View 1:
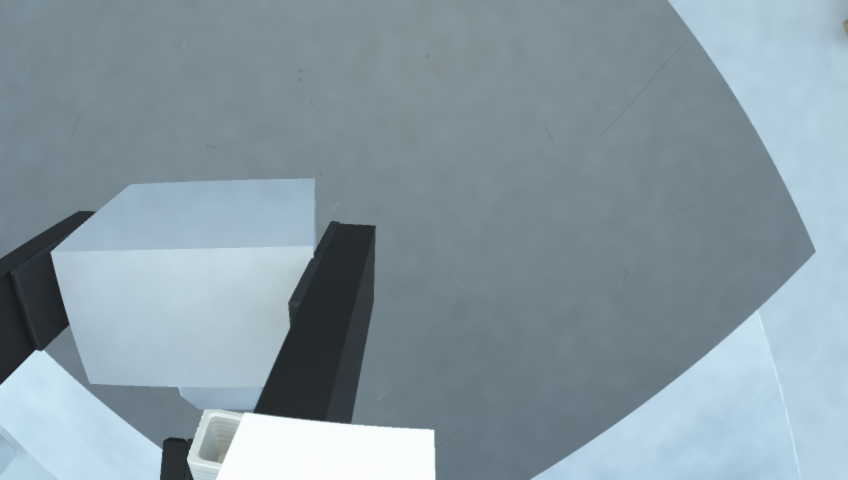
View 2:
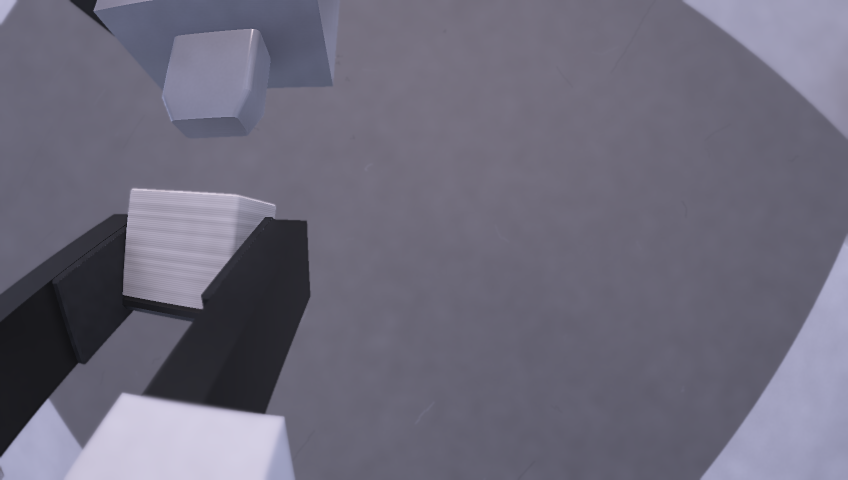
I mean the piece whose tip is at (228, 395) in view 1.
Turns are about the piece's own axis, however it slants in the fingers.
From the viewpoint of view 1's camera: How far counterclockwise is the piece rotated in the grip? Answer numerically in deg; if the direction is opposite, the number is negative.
+12.0
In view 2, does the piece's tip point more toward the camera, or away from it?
toward
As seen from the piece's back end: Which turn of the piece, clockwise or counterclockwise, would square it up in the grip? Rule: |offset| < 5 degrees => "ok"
clockwise
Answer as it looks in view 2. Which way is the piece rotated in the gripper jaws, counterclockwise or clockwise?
clockwise
